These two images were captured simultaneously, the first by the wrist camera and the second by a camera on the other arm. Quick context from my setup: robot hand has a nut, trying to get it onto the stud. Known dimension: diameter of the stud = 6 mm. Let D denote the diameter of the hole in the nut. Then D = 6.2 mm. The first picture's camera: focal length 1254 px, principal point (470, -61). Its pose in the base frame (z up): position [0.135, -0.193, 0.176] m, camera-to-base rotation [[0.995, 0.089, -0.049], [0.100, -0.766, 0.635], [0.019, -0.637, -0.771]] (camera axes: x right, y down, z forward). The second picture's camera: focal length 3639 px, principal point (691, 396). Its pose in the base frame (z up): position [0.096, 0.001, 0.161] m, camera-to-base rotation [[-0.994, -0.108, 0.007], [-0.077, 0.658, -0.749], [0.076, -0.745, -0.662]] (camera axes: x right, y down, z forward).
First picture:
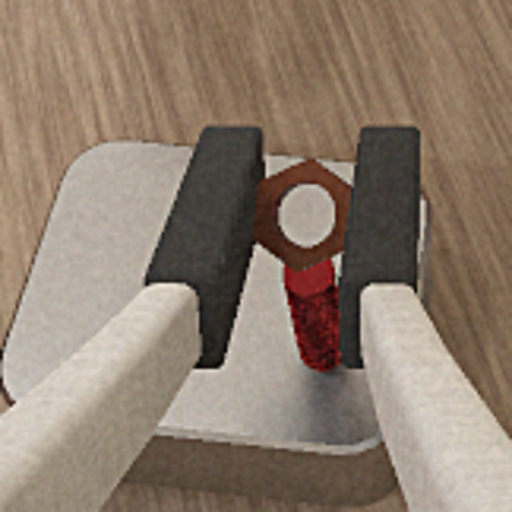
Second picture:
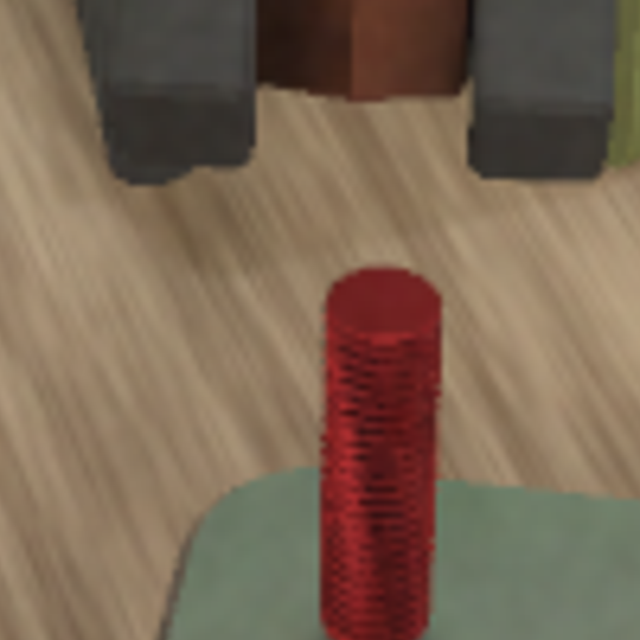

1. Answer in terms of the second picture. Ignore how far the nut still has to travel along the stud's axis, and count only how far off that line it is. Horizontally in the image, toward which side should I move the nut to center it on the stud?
The right.
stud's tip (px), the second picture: (383, 300)
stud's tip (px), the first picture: (308, 271)
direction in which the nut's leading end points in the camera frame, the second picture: [-0.06, 0.97, 0.25]
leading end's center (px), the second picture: (364, 82)
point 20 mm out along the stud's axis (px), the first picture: (292, 182)
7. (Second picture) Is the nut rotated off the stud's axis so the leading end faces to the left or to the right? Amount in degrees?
left, 1 deg
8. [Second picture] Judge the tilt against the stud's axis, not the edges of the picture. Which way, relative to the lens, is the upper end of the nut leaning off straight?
Away from the lens
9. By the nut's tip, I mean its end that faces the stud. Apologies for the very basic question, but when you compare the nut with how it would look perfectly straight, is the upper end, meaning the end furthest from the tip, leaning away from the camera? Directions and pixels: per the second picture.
Yes
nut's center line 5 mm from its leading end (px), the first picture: (303, 214)
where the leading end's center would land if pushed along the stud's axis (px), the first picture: (319, 271)
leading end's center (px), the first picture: (309, 214)
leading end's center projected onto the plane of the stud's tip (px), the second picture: (360, 299)
